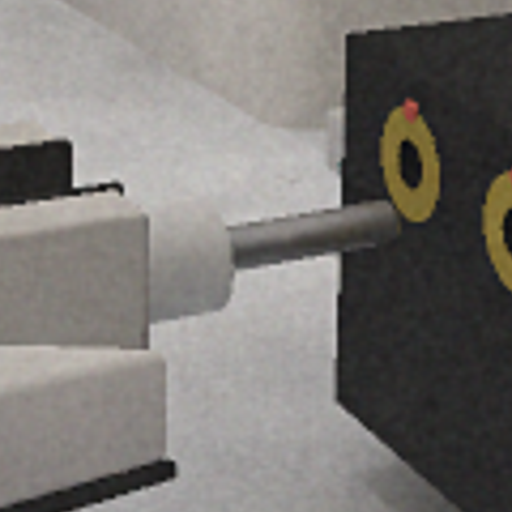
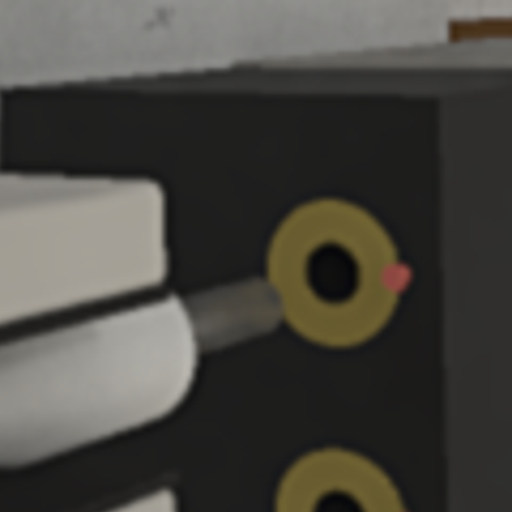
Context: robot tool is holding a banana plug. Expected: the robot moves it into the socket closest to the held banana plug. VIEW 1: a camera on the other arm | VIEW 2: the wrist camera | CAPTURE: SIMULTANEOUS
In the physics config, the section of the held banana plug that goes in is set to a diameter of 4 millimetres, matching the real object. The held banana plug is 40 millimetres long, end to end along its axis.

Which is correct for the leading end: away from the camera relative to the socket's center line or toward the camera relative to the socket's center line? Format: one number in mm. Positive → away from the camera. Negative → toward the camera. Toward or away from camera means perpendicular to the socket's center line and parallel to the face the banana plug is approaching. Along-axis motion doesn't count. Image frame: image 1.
-0.2
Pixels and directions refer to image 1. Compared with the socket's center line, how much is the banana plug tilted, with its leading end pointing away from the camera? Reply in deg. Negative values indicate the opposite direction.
0
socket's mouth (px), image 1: [410, 164]
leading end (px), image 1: [392, 220]
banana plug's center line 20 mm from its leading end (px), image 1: [186, 257]
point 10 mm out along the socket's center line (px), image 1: [312, 180]
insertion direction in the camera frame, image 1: [0.82, -0.12, 0.56]
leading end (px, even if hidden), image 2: [263, 304]
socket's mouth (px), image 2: [332, 273]
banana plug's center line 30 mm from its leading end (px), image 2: [19, 376]
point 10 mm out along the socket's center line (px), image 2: [265, 293]
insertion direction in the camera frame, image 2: [0.34, 0.00, 0.94]
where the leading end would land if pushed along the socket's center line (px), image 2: [282, 298]
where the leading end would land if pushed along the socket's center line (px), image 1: [419, 215]
